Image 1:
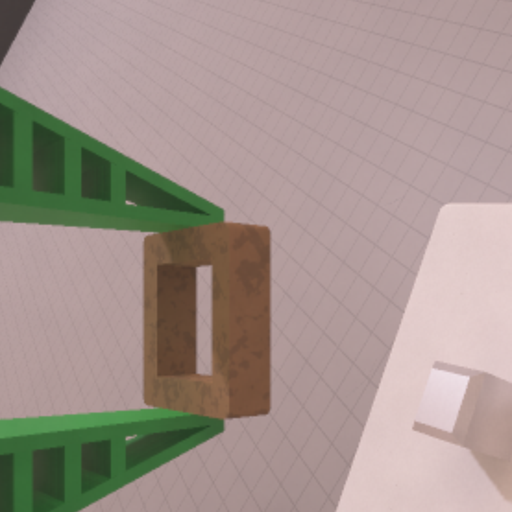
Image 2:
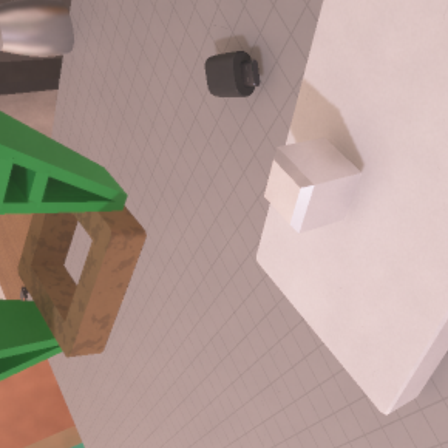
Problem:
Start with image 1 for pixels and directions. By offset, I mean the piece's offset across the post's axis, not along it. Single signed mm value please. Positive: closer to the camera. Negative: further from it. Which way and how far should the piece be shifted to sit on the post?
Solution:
3.3

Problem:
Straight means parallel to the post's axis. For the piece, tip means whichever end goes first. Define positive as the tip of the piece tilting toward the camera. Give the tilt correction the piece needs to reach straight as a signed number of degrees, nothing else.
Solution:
4

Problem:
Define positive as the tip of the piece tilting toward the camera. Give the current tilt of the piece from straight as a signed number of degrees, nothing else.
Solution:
-4

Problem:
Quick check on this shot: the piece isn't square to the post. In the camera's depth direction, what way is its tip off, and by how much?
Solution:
Away from the camera, 4°

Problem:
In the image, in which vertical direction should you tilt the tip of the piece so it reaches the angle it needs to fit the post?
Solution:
Down

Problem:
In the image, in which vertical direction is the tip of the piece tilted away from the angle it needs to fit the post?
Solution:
Up

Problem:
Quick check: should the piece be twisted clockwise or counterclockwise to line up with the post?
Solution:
clockwise

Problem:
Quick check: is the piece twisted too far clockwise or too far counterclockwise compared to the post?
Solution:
counterclockwise

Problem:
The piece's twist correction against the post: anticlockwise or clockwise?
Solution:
The twist correction is clockwise.
